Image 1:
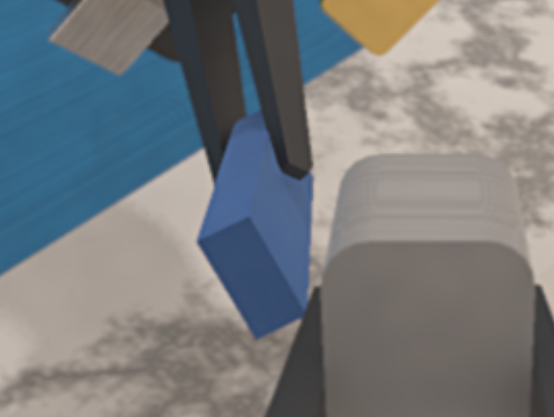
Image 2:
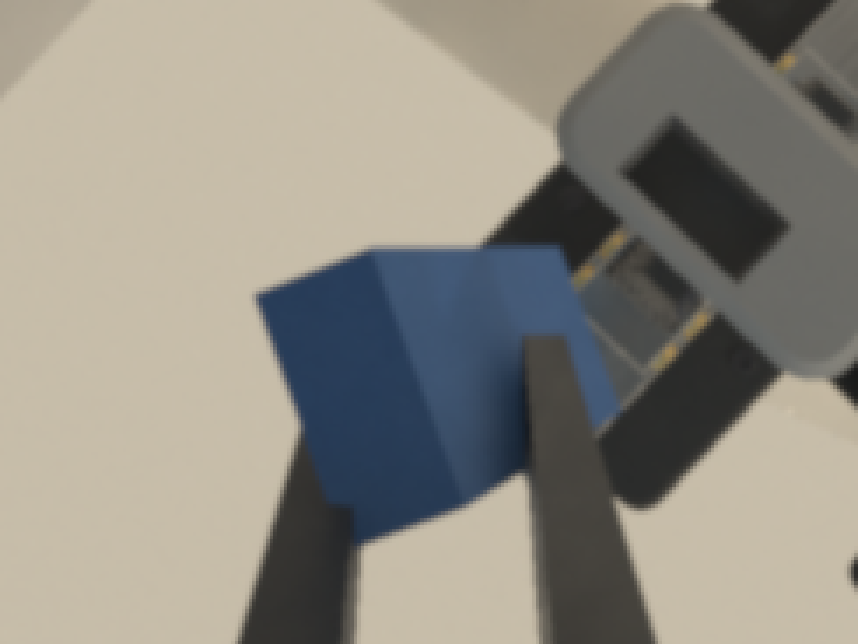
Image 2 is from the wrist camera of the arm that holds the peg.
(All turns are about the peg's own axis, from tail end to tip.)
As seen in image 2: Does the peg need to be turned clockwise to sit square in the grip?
yes
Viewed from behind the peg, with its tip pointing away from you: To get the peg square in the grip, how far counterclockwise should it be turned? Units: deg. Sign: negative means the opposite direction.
-21
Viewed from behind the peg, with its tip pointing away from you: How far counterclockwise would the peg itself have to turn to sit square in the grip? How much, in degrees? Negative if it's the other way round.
-21
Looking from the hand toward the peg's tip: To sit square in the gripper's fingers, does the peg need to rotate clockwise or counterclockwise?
clockwise
